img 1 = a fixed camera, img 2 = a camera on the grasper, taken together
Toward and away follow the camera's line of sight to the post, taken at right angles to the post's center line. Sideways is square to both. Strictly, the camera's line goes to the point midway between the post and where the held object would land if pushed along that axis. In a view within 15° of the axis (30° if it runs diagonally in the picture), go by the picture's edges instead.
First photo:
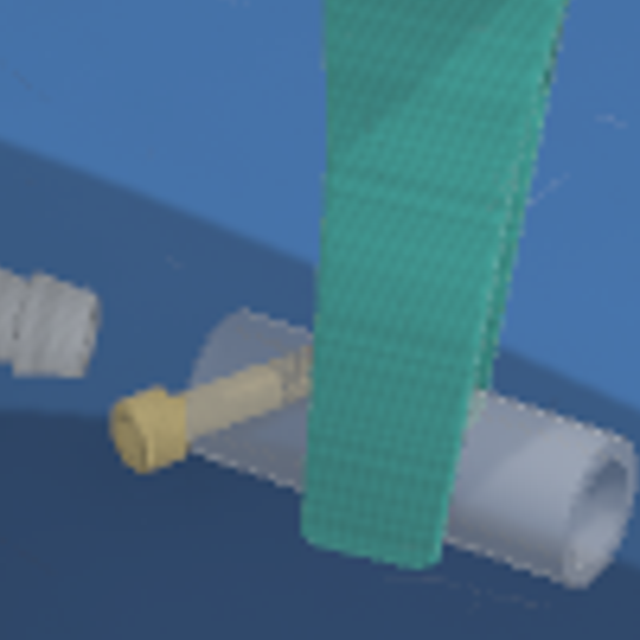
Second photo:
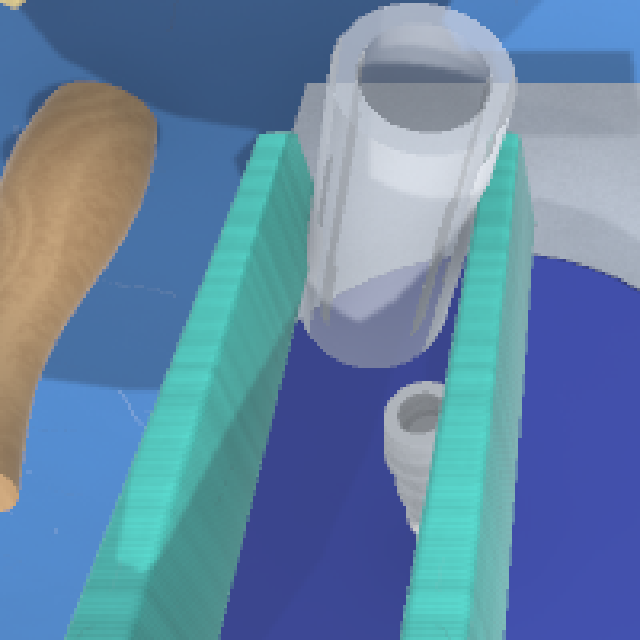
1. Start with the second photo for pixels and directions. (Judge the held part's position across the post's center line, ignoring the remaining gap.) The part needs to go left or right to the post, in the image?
Right
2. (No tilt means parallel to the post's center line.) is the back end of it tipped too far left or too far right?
right
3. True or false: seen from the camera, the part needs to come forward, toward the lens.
True
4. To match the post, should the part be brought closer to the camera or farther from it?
Closer
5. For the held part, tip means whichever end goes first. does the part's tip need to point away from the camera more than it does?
no
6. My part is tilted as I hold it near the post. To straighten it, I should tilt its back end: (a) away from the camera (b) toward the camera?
a
